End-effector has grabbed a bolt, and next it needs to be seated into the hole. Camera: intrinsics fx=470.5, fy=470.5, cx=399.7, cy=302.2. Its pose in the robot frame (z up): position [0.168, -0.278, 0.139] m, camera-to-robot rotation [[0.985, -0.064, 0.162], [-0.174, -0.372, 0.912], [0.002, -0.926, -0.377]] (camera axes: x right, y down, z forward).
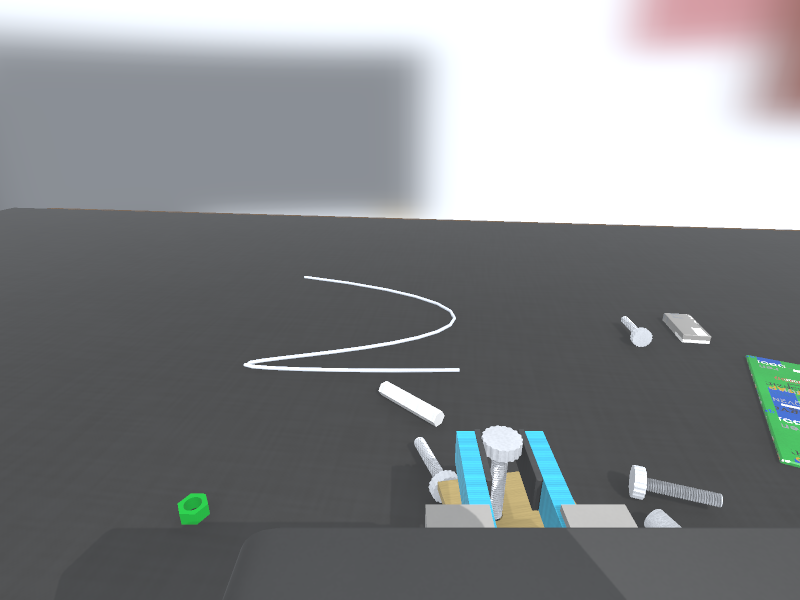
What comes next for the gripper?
It's lined up and straight, so slide it straight in.
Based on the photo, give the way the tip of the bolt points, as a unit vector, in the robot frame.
[-0.01, 0.00, -1.00]
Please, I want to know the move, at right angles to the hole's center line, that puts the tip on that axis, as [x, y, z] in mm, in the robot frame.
[0.0, 0.1, 0.0]
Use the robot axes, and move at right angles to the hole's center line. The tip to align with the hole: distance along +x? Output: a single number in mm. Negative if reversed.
0.0
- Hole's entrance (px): (493, 513)
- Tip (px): (494, 513)
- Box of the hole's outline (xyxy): [484, 507, 502, 521]
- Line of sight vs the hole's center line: 45 degrees
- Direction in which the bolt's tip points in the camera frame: [-0.01, 0.93, 0.38]
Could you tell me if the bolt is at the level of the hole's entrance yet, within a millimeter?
Yes
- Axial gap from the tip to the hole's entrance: 0.2 mm
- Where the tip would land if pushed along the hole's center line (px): (494, 514)
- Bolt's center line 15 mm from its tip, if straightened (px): (497, 476)
